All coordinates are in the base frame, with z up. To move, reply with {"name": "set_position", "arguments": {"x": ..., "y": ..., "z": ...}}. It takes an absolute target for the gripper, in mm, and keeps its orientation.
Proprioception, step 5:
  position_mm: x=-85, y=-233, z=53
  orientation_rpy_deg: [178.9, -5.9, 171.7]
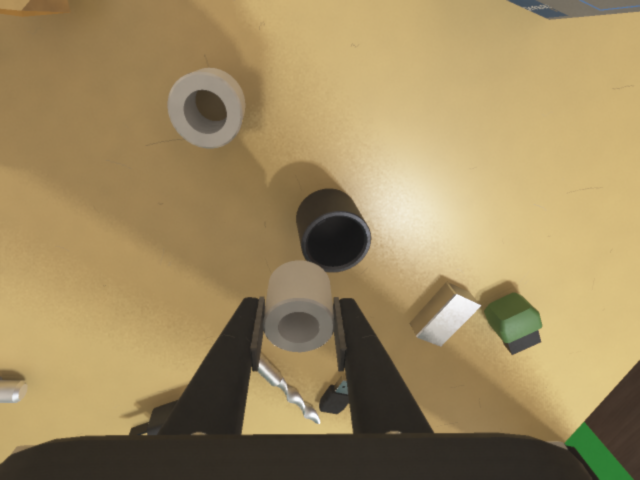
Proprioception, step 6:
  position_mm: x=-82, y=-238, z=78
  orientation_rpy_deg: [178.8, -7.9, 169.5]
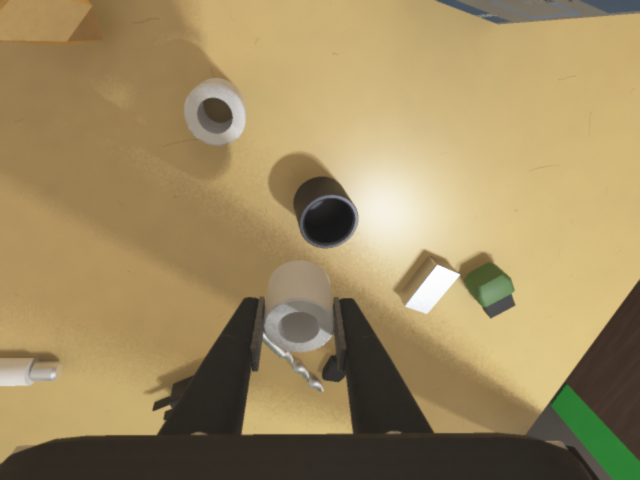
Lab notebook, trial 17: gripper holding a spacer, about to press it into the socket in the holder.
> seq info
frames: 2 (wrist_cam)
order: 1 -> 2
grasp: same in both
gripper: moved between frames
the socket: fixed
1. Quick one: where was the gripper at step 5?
x=-85, y=-233, z=53
